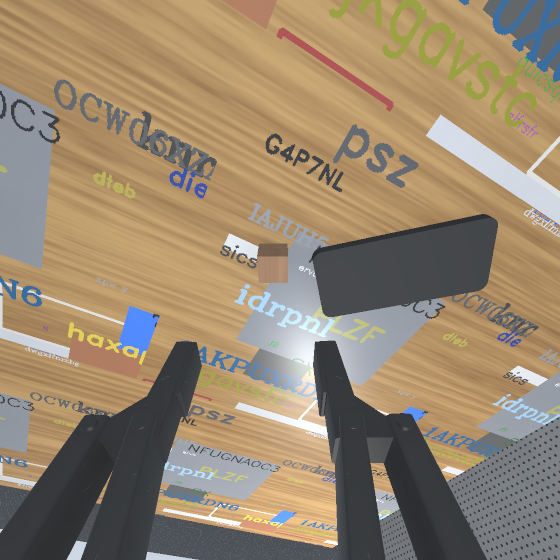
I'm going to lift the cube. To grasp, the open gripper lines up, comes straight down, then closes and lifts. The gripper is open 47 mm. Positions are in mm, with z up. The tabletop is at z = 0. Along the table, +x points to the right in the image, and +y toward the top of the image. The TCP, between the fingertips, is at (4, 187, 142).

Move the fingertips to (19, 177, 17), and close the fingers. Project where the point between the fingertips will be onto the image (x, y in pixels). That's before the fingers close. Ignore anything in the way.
(285, 245)

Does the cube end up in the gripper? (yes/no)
no

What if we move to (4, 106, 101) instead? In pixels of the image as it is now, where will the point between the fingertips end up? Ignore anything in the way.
(265, 393)

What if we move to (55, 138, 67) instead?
(335, 324)

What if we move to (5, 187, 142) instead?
(257, 353)

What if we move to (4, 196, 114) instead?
(260, 295)

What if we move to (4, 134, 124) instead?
(263, 395)

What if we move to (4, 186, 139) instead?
(257, 349)

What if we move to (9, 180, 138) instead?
(268, 358)
